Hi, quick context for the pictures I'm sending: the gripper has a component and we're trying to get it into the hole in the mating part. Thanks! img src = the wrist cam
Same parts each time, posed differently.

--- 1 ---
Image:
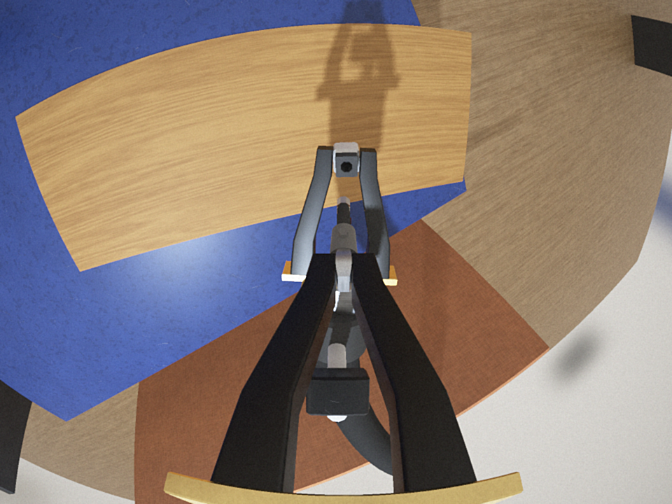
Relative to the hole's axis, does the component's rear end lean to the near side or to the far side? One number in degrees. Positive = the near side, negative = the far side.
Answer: -16
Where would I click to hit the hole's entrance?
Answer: [346, 166]
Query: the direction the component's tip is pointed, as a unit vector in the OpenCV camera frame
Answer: [0.01, -0.80, 0.61]

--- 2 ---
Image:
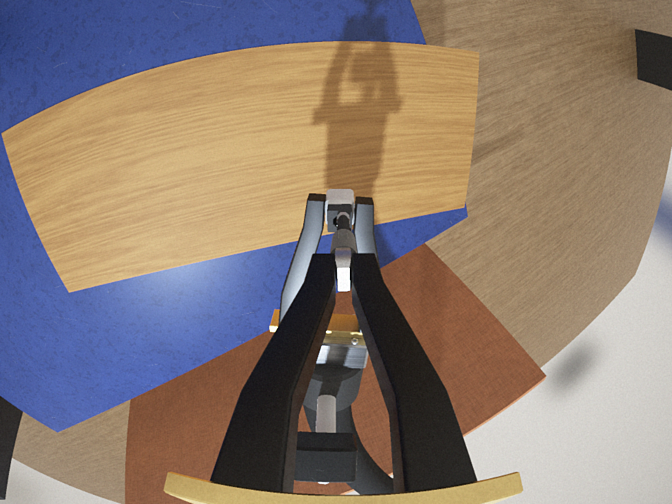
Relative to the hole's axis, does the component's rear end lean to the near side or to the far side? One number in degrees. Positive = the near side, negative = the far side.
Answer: -2
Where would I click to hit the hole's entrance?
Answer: [339, 221]
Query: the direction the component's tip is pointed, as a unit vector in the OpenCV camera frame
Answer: [0.02, -0.60, 0.80]

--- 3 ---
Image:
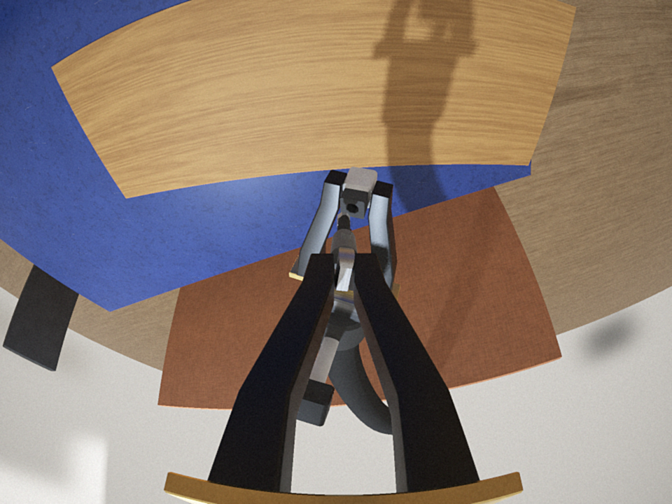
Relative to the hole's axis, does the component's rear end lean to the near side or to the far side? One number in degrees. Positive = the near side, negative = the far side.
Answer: 22
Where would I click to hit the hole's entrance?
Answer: [352, 208]
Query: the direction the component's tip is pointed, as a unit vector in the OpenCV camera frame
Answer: [0.02, -0.60, 0.80]

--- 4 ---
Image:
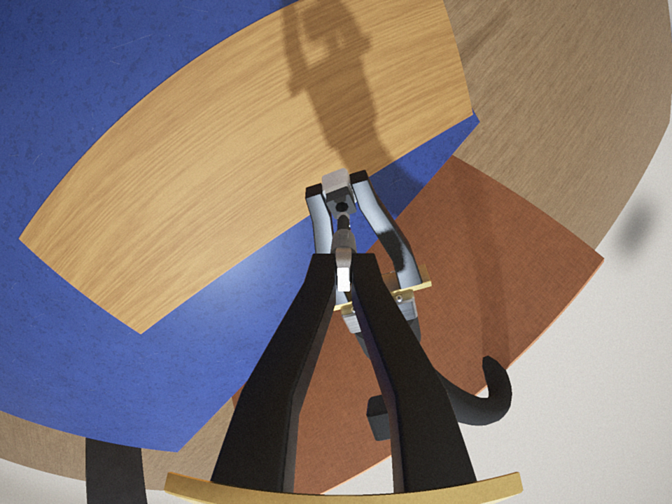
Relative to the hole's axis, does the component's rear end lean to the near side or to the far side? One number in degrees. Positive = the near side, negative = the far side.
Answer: 10
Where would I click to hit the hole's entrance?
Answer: [341, 207]
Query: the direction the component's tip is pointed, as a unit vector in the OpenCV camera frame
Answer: [0.02, -0.60, 0.80]

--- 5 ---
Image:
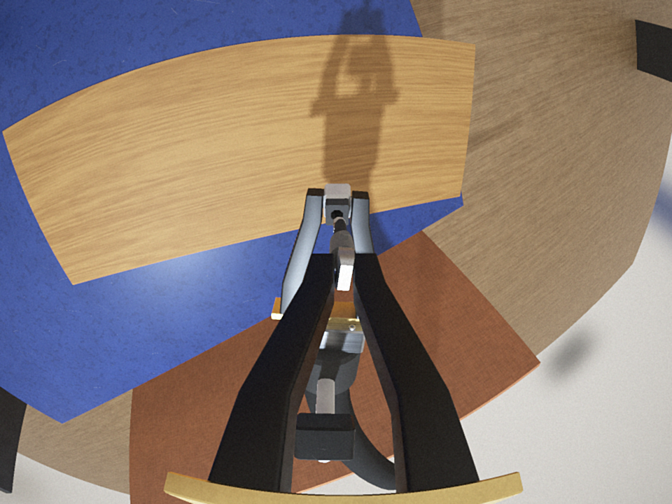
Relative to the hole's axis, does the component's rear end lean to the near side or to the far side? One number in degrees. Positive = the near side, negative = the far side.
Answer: 5
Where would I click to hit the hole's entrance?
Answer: [337, 215]
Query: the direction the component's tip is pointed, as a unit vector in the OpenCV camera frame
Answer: [-0.04, -0.54, 0.84]

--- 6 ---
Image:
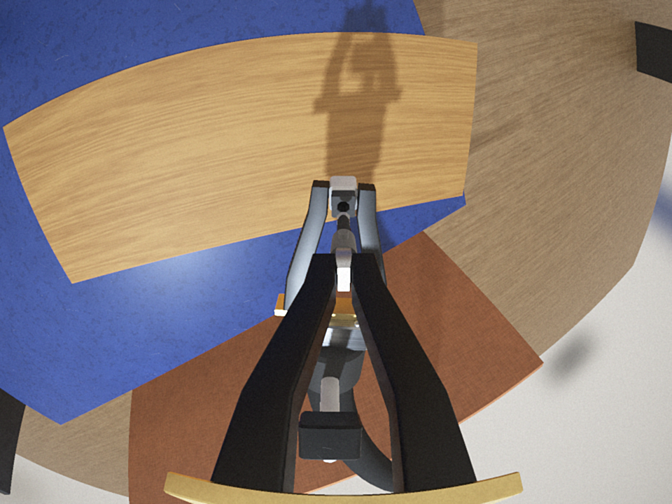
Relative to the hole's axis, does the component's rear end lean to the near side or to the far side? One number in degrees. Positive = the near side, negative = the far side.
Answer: 0
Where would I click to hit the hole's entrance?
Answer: [343, 207]
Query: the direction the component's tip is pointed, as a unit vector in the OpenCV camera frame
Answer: [0.02, -0.60, 0.80]

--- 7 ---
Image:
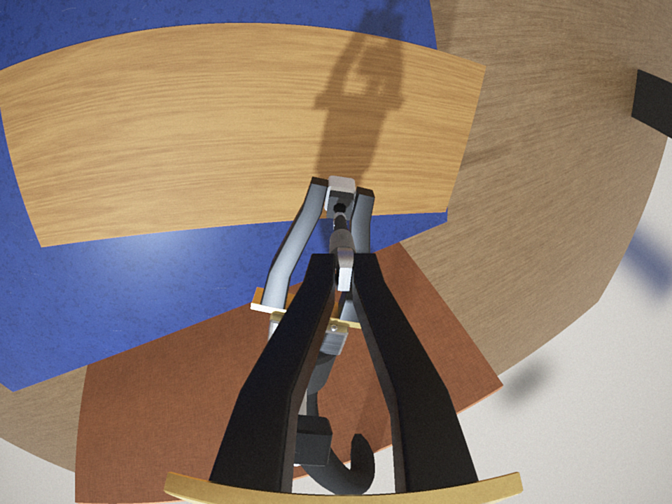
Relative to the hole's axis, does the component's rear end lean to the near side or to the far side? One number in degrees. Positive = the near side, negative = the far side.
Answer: 0
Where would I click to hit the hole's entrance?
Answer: [339, 208]
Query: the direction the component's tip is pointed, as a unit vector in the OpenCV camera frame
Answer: [-0.03, -0.60, 0.80]

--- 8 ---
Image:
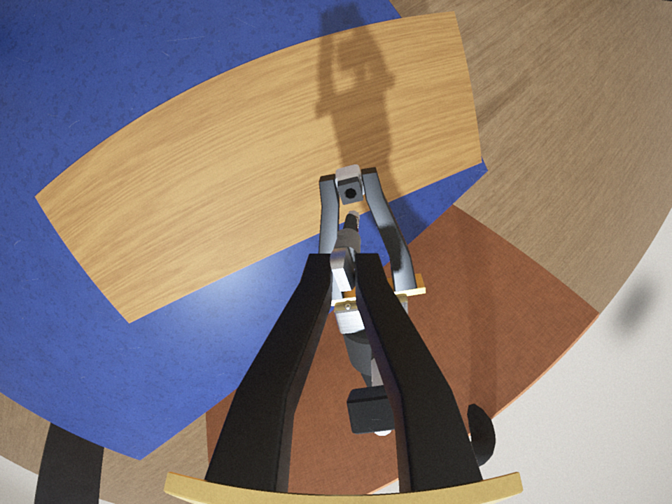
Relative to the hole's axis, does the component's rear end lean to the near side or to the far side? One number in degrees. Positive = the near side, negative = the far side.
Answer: -1
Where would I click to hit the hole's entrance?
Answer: [350, 193]
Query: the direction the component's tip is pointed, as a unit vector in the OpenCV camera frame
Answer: [0.14, -0.62, 0.77]
